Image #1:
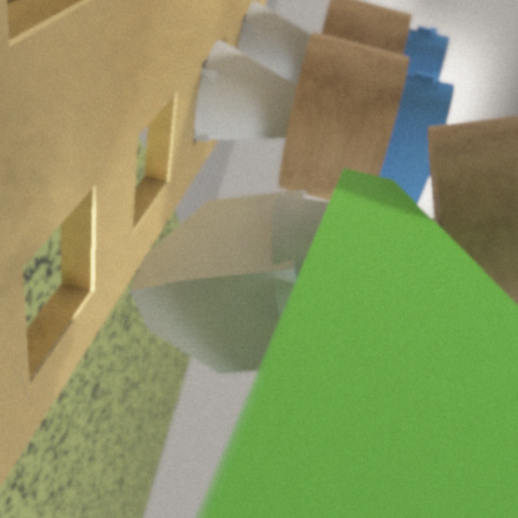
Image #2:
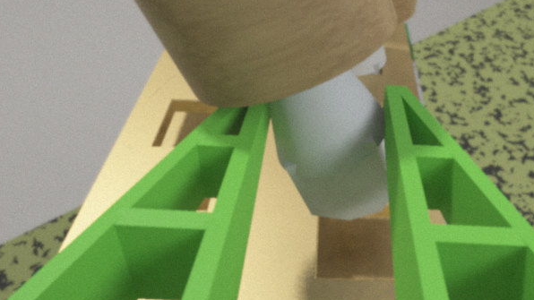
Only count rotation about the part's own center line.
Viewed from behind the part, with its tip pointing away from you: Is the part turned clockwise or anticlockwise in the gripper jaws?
anticlockwise
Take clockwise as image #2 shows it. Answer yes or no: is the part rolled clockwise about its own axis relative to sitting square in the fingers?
no
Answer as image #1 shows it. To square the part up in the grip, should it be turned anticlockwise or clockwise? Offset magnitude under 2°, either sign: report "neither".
clockwise
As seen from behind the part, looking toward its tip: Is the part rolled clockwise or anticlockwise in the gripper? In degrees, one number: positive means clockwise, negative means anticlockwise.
-4
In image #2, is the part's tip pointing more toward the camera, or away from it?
away
